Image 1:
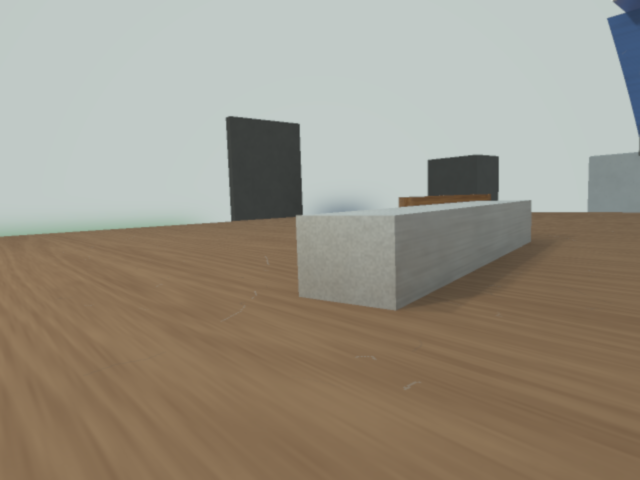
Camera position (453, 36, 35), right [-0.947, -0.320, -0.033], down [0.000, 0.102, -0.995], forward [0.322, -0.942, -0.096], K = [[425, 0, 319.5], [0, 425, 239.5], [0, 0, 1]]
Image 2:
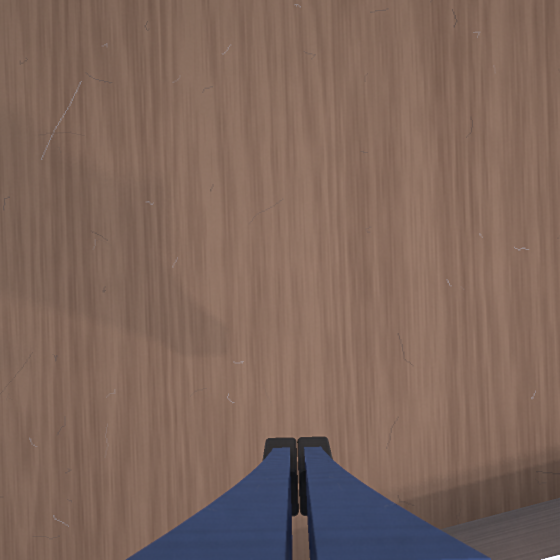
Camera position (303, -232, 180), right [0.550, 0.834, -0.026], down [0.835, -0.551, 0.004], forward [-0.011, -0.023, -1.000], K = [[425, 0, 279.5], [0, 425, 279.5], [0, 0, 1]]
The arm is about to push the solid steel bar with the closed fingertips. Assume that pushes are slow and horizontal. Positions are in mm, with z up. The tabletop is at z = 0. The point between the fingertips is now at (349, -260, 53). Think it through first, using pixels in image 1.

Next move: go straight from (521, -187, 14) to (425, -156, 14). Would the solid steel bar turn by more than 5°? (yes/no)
Center of mass: (452, 232)
Path: (334, 237) to (536, 243)
Looking along the push, its line passes 31 mm right of the center of mass.
Pushing on the right turns it counterclockwise.
Answer: yes
